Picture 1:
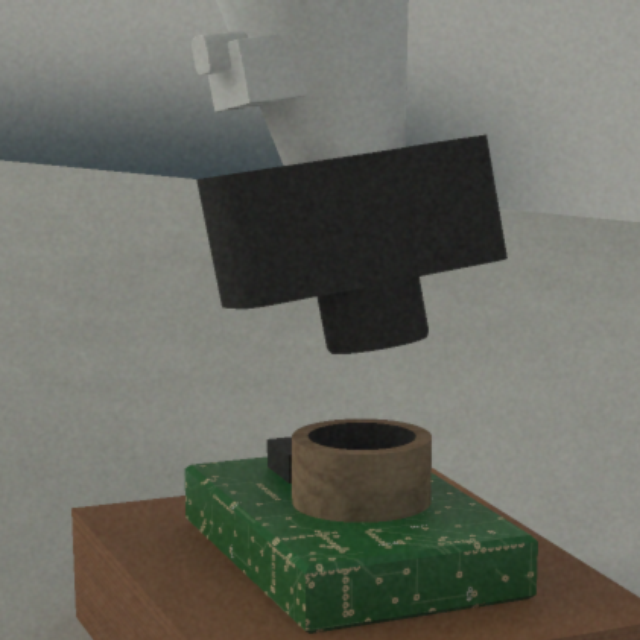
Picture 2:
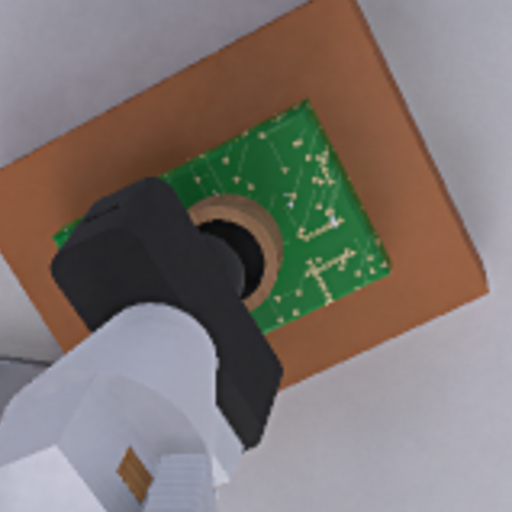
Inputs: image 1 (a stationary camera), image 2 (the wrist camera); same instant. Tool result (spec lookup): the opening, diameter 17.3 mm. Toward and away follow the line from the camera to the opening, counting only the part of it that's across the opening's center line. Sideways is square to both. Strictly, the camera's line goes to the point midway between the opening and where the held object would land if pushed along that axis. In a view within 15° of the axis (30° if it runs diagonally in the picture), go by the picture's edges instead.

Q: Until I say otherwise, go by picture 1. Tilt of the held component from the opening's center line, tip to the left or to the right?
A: Right
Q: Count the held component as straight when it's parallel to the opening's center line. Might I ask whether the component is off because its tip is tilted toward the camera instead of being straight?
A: Yes
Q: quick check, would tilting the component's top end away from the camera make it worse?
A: yes
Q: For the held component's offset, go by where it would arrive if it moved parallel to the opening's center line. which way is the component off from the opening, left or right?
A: right
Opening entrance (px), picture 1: (362, 435)
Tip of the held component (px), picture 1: (379, 344)
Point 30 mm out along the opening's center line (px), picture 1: (363, 251)
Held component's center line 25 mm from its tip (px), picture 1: (350, 188)
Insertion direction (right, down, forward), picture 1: [-0.05, 0.97, 0.26]
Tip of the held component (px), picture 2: (202, 271)
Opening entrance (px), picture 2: (221, 262)
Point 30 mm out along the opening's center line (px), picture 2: (196, 309)
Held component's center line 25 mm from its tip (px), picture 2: (167, 339)
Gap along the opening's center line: 14.9 mm
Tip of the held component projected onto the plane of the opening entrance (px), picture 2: (214, 250)
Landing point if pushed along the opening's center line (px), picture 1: (378, 434)
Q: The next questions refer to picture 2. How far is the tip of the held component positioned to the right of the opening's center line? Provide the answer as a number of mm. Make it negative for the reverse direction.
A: -2.3
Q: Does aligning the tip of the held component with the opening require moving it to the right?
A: Yes
